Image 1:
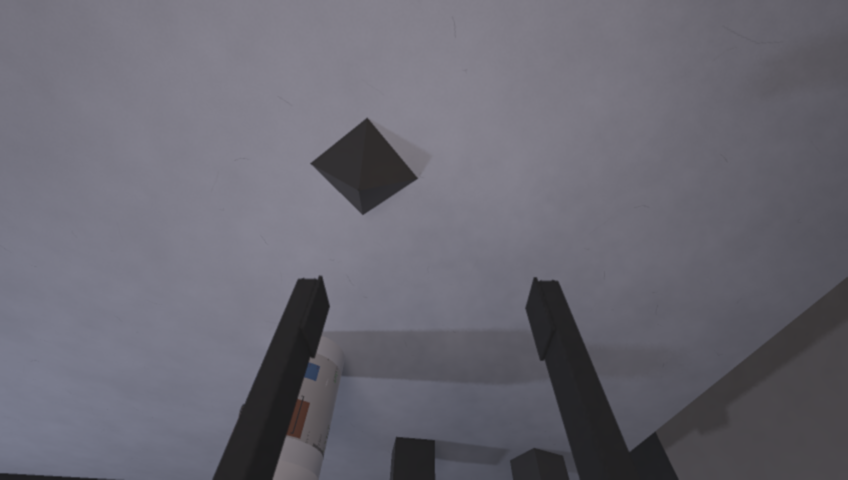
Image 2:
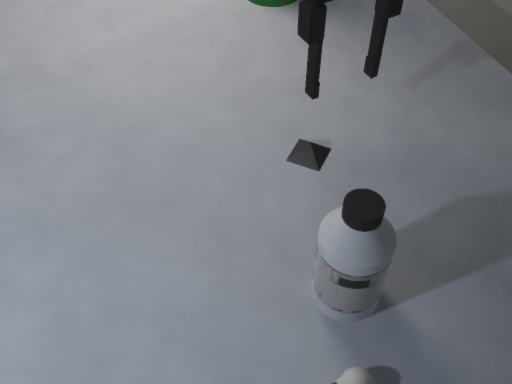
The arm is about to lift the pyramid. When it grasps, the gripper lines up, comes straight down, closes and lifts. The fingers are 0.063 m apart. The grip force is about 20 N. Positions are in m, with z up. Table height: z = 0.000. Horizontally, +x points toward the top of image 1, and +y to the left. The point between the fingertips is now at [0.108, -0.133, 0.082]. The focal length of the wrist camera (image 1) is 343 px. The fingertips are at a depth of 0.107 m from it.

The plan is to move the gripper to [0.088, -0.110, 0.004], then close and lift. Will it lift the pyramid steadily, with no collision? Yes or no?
No

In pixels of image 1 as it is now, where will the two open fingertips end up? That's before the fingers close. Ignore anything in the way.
[325, 207] and [444, 208]

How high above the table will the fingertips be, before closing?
0.004 m
